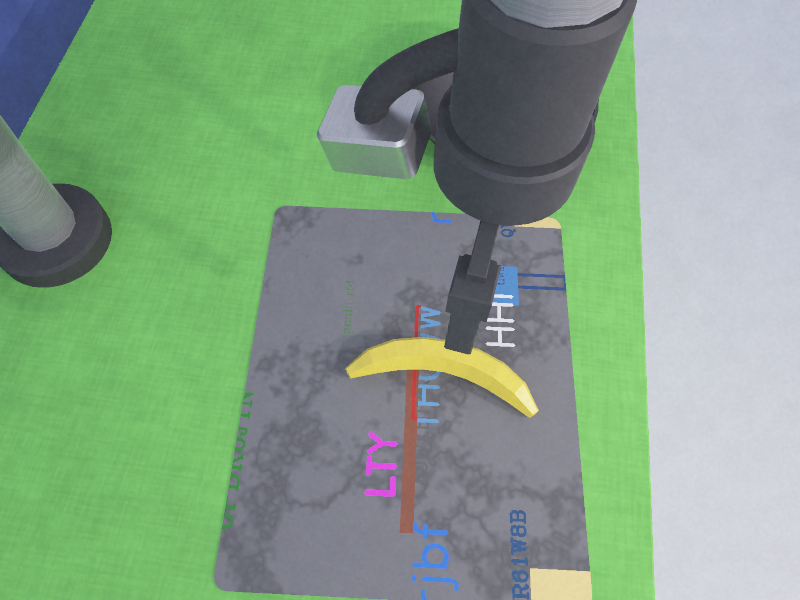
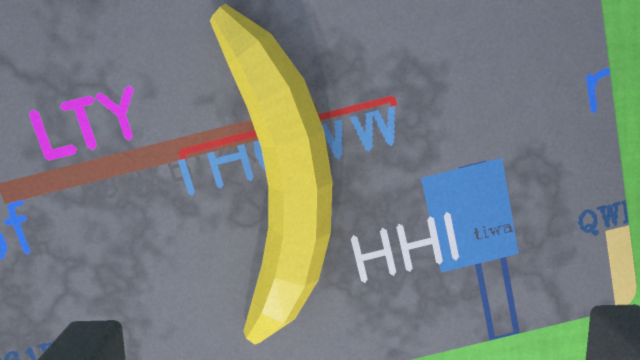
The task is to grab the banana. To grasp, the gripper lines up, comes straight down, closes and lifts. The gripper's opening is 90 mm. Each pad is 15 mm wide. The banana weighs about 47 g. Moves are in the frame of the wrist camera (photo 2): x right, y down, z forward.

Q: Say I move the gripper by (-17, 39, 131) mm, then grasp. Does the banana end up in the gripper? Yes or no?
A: No

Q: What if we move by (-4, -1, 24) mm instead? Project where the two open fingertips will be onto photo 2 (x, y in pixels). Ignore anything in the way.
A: (144, 317) and (518, 305)

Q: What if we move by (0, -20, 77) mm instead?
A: (209, 220) and (472, 213)
